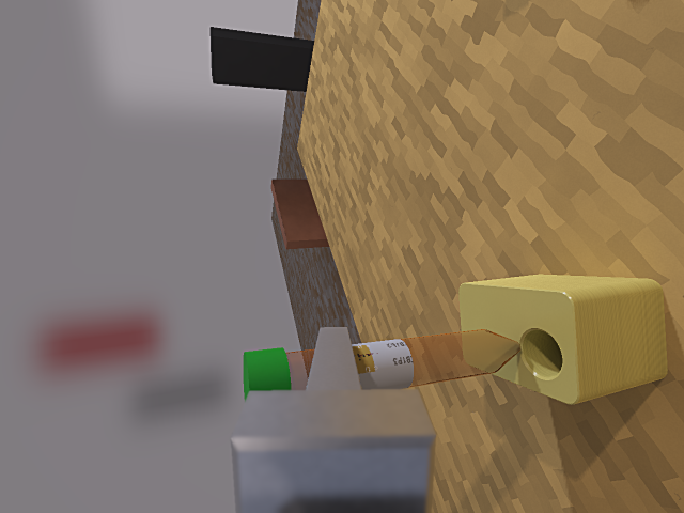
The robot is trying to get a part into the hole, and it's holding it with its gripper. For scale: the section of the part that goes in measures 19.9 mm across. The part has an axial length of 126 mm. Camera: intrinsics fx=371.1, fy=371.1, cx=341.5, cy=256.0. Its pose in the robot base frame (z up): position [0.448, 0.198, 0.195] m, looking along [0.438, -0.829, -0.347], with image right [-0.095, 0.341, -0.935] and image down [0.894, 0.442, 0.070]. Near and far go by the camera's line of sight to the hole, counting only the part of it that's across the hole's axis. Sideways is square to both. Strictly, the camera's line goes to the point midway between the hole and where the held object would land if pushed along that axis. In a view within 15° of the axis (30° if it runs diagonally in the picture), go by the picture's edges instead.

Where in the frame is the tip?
[516, 346]
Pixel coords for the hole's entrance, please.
[539, 353]
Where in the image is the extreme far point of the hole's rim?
[522, 357]
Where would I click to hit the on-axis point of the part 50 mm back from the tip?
[426, 359]
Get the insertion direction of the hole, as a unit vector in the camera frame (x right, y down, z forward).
[0.94, -0.07, 0.35]
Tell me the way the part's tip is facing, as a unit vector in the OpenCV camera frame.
[0.94, -0.03, 0.34]
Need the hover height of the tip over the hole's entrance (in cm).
0.2 cm
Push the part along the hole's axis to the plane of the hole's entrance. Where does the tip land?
[519, 346]
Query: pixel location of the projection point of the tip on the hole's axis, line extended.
[537, 354]
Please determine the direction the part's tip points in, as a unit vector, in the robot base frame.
[0.04, 0.02, -1.00]
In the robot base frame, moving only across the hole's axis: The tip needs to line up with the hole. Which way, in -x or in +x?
-x
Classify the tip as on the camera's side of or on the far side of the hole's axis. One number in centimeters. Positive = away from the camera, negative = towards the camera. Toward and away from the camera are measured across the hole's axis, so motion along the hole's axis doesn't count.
1.0
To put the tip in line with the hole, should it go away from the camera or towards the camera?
towards
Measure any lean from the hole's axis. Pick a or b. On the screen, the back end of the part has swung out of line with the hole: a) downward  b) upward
b
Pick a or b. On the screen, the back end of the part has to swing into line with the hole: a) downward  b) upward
a
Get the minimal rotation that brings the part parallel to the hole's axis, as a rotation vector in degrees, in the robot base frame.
[-1, 2, 0]
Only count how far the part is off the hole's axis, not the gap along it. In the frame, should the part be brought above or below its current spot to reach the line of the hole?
Below
